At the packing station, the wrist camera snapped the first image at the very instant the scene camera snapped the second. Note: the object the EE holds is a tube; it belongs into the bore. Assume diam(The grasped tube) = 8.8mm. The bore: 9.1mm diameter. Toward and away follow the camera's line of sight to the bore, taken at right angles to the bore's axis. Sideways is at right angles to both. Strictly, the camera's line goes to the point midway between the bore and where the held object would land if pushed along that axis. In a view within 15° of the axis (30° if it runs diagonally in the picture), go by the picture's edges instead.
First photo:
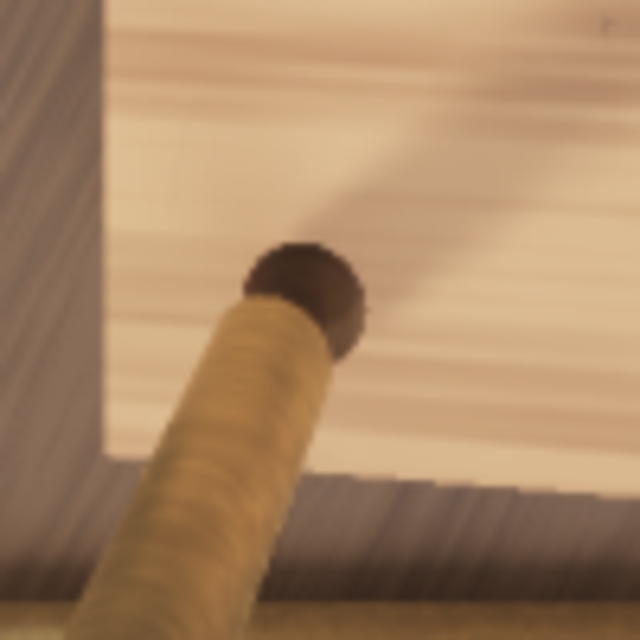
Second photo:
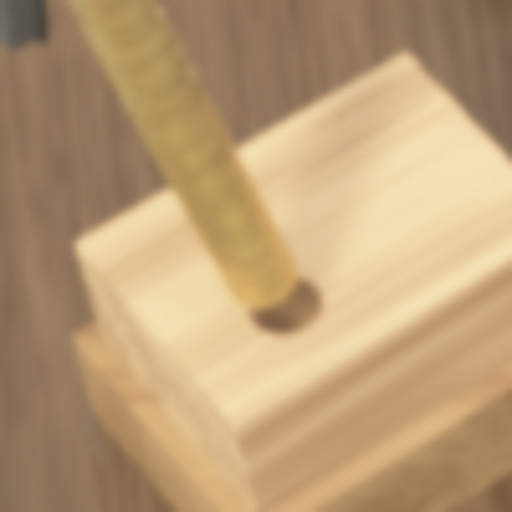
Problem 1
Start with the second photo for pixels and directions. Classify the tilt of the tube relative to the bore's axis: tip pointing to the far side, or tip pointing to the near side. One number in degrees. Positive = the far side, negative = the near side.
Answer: 0
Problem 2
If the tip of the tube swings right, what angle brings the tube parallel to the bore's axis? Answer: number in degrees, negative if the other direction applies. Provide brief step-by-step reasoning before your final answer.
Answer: Tip at (263, 278)
50 mm back along its center line: (135, 42)
If it were straight, that would be at (199, 24)
The difference has a component of 67.3 px left
At about 9.08 px/mm, that's 67.3 / 9.08 = 7.4 mm
Its back end leans asin(7.4 / 50) = 9° that way, so its tip points right
So: -9
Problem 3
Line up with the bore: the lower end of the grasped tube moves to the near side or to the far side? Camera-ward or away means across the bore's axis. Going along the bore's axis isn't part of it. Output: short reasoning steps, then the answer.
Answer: The second photo: tip at (263, 278), bore at (285, 305)
The first photo: tip at (270, 362), bore at (304, 305)
Let g be the gap along the axis, d the offset away from the second photo's camera, and s the offset to the right in the second photo
s ≈ -1.8 mm
In the second photo it looks 3.9 mm out along the axis: 0.6 g + 0.8 d = 3.9
In the first photo it looks 3.8 mm out along the axis: 0.47 g - 0.85 d + 0.24 s = 3.8
Solving: g = 7.6 mm, d = -0.8 mm
So: Far side
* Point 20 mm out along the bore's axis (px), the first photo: (286, 475)
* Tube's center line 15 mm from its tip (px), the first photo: (220, 481)
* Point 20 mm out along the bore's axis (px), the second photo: (262, 209)
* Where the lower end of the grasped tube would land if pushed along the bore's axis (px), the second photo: (272, 313)
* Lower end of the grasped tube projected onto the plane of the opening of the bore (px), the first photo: (277, 304)
